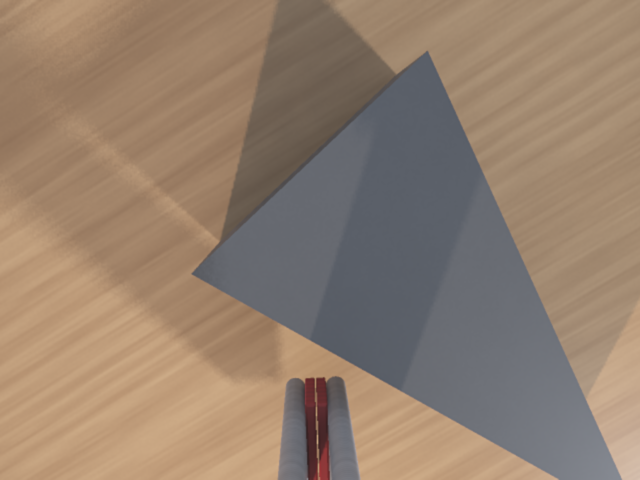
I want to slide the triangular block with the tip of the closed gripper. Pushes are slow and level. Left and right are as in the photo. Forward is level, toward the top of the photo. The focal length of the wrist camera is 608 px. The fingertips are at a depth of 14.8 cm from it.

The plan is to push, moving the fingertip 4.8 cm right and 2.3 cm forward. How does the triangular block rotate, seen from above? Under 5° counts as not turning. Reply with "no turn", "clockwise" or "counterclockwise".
counterclockwise

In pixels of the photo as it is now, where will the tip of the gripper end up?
(518, 329)

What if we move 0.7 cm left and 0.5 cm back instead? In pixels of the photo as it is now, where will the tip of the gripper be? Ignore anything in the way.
(288, 440)

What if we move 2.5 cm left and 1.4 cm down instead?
(222, 398)
